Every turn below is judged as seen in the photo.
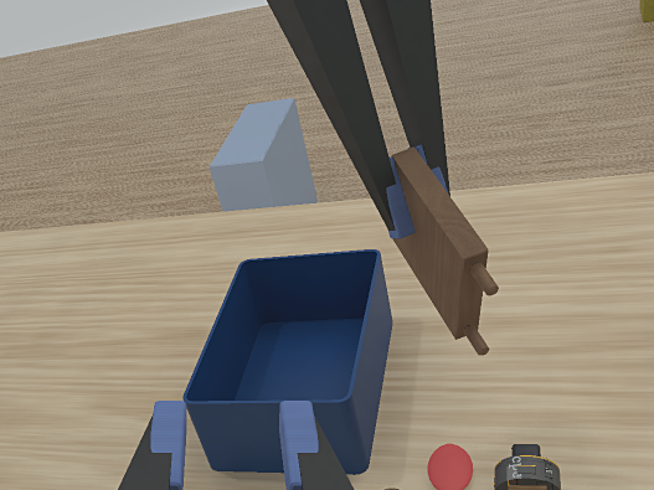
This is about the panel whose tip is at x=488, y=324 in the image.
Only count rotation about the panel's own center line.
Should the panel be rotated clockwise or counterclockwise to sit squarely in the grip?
clockwise

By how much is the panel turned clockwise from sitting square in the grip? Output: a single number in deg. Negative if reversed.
-6
